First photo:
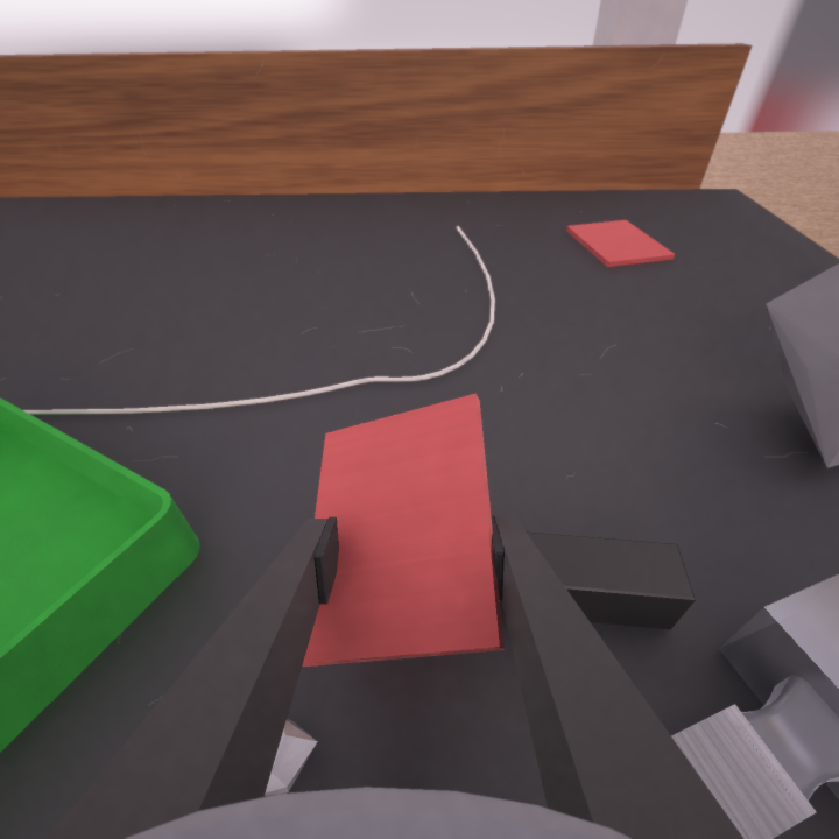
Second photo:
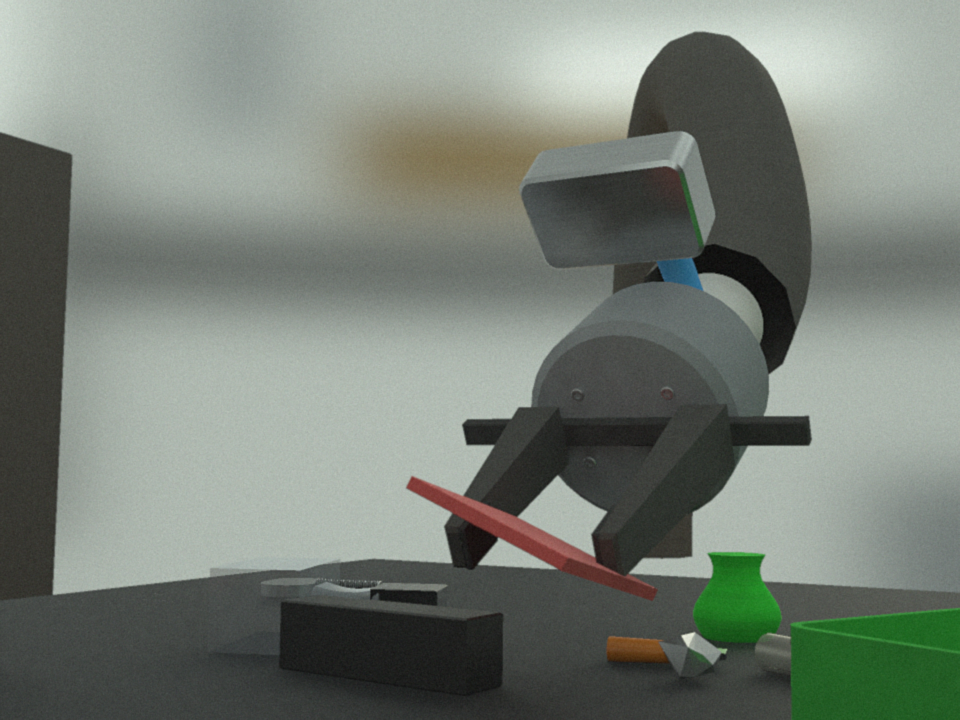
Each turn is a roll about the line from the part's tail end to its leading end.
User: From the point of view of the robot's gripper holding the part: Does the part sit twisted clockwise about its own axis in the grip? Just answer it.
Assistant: No

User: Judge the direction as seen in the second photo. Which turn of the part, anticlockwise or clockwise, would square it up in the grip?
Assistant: Anticlockwise
